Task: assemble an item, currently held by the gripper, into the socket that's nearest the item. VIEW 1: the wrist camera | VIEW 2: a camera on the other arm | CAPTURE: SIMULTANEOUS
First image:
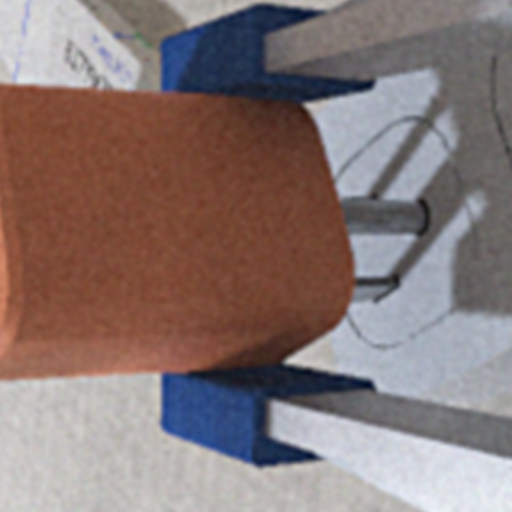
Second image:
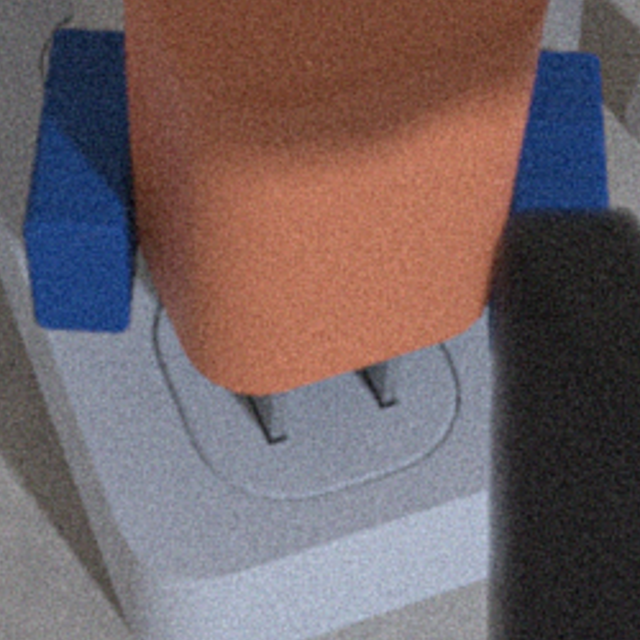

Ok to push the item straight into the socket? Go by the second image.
Yes. It's lined up and straight, so push it straight in.
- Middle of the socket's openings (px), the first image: [394, 234]
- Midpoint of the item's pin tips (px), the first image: [393, 234]
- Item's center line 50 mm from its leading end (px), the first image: [70, 234]
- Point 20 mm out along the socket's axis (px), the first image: [279, 234]
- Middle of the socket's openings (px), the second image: [303, 359]
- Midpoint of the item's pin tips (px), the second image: [304, 359]
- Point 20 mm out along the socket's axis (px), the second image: [310, 252]
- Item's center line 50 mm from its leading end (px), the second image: [324, 54]
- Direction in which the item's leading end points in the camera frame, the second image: [0.04, 0.61, 0.79]
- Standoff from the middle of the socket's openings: 0.2 mm
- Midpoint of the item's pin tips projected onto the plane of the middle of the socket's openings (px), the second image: [304, 360]
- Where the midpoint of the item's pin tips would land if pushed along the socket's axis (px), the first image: [394, 234]
